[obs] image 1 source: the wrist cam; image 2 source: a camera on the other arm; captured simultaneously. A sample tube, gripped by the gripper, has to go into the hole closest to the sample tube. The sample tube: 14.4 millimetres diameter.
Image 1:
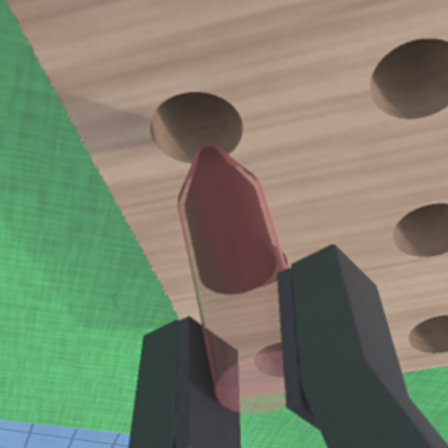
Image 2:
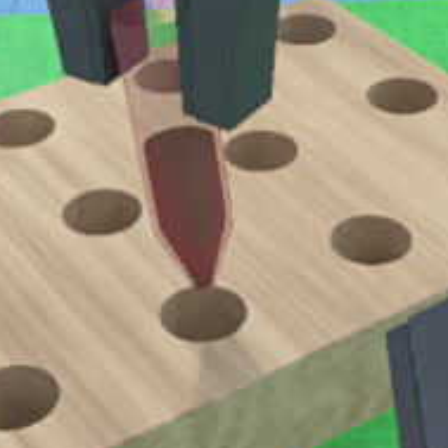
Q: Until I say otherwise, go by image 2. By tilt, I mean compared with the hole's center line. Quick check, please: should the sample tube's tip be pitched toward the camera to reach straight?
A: No
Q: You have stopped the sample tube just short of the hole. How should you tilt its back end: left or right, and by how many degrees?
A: Right, 5°
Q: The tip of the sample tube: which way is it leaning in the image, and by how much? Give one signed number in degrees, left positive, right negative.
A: -5°
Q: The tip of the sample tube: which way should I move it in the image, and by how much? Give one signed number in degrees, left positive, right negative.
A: 5°
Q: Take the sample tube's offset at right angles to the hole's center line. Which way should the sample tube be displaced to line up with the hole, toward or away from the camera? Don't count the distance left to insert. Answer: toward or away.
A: toward
